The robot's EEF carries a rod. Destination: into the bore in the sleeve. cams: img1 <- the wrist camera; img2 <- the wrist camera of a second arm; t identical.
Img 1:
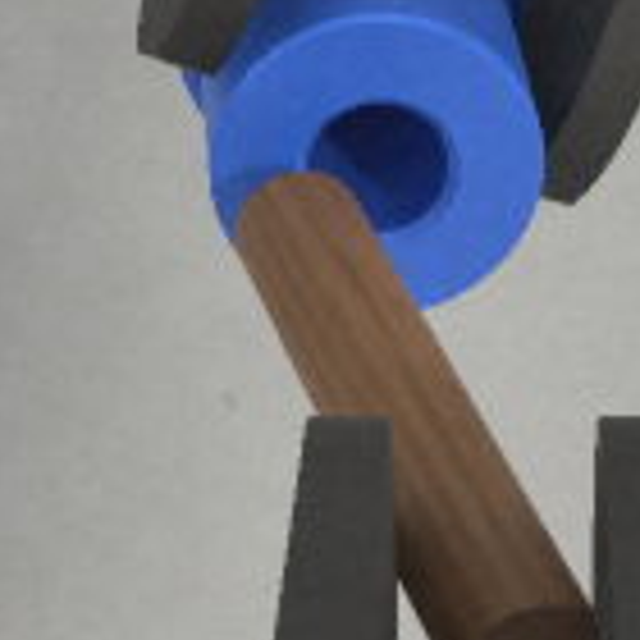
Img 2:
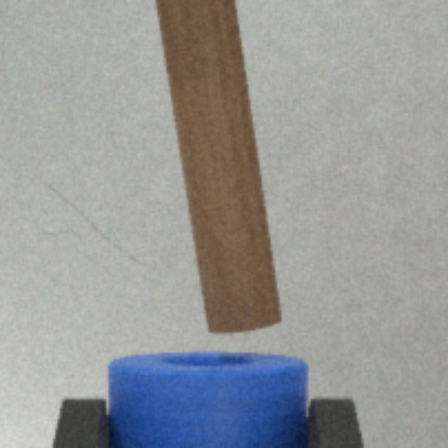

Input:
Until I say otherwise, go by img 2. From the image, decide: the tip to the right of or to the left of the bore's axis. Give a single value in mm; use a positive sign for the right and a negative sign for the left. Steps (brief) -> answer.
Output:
Tip at [245, 325], bore at [208, 360]
Gap along the axis ≈ 3.1 mm
Pushed straight in, it lands at [244, 357]
Its miss has a component of 36.9 px to the right
Scale that way ≈ 10.37 px/mm
Offset = 36.9 / 10.37 = 3.6 mm
So: +3.6

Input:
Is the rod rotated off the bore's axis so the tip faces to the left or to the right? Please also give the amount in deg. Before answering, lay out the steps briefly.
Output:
Tip at [245, 325]
30 mm back along its center line: [196, 7]
If it were straight, that would be at [246, 5]
The difference has a component of 49.8 px to the left
At about 10.73 px/mm, that's 49.8 / 10.73 = 4.6 mm
Its back end leans asin(4.6 / 30) = 9° that way, so its tip points to the right
So: 9 degrees right

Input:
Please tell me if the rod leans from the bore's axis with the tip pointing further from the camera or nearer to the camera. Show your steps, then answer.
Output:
If it were straight, the rod would be seen about 86° from end-on
It's seen about 81° from end-on
Its back end leans 86 - 81 = 5° nearer to the camera, so its tip points further from the camera
So: Further

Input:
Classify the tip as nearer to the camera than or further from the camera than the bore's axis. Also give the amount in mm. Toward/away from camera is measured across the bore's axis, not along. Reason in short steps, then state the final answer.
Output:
Img 2: tip at [245, 325], bore at [208, 360]
Img 1: tip at [298, 230], bore at [378, 173]
Let g be the gap along the axis, d the offset away from img 2's camera, and s the offset to the right in img 2
s ≈ 3.6 mm
In img 2 it looks 3.4 mm out along the axis: 1.0 g + 0.1 d = 3.4
In img 1 it looks 2.4 mm out along the axis: 0.45 g + 0.75 d - 0.48 s = 2.4
Solving: g = 3.0 mm, d = 3.7 mm
So: 3.7 mm further
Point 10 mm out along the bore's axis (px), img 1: [392, 255]
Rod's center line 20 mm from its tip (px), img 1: [389, 400]
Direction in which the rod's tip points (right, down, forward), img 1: [-0.29, -0.54, 0.79]
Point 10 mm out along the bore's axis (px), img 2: [208, 254]
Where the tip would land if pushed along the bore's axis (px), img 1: [295, 205]

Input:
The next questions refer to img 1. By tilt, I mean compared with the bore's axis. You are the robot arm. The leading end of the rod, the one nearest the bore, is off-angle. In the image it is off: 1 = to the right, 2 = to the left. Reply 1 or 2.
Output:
2

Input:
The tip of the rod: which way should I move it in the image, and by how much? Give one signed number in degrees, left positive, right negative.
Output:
-10°

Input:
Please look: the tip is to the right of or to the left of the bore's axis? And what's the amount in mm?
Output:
4.9 mm left

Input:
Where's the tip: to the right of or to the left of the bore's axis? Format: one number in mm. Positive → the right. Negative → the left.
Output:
-4.9
